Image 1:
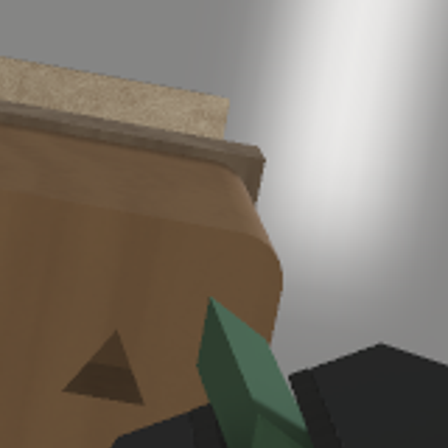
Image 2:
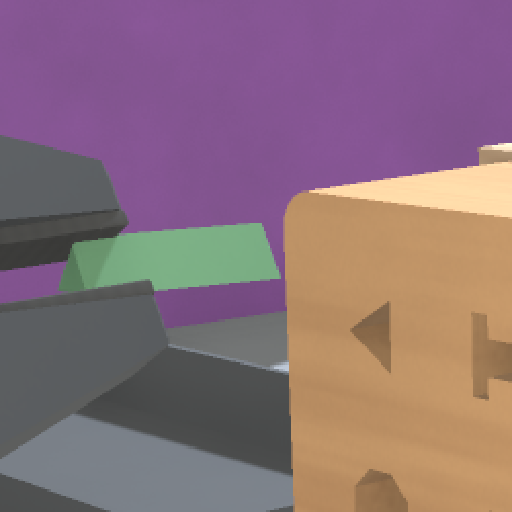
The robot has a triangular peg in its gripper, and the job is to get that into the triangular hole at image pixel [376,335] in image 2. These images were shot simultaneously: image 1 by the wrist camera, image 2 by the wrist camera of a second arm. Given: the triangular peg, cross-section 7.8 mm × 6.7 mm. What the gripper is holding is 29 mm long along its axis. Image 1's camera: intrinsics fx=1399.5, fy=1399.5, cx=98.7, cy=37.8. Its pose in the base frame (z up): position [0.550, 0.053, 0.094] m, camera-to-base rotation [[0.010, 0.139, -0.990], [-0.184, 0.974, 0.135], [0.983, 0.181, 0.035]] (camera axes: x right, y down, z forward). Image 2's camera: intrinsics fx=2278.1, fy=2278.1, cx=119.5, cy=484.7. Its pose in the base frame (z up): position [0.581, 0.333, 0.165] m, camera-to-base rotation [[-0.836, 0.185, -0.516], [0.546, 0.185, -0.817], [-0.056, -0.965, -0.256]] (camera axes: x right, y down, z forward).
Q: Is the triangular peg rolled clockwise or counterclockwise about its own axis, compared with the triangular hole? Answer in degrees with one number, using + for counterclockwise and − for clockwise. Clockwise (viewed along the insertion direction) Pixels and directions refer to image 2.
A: 31
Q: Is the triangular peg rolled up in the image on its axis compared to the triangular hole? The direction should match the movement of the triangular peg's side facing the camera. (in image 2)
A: yes
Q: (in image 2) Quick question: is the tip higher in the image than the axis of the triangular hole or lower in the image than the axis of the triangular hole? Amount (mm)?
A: higher, 12.3 mm
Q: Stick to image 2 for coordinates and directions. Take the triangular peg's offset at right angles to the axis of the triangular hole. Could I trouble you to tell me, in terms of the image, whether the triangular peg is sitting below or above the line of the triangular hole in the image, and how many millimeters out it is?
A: Above, 12.3 mm
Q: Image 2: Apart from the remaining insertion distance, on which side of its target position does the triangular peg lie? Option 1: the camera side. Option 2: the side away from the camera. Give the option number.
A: 2
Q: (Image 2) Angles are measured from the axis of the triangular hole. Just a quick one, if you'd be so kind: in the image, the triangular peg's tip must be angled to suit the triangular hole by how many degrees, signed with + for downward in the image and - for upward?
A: -3°
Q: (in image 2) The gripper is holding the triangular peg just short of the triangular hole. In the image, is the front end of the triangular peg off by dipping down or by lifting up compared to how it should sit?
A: down
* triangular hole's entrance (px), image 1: (107, 375)
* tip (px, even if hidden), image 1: (223, 331)
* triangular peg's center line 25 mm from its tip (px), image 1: (267, 439)
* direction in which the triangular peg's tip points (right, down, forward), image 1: [-0.07, -0.17, 0.98]
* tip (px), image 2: (264, 257)
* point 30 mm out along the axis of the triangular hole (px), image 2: (183, 372)
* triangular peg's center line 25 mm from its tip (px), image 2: (101, 272)
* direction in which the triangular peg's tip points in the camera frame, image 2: [0.83, -0.13, 0.55]
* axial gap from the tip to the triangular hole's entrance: 9.5 mm
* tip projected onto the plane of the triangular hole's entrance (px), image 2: (322, 247)
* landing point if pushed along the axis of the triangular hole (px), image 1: (214, 302)
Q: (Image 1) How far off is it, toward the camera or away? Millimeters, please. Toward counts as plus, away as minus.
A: +6.6 mm
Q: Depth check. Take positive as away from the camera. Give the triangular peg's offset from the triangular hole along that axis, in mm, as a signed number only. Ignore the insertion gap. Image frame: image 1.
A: -6.6
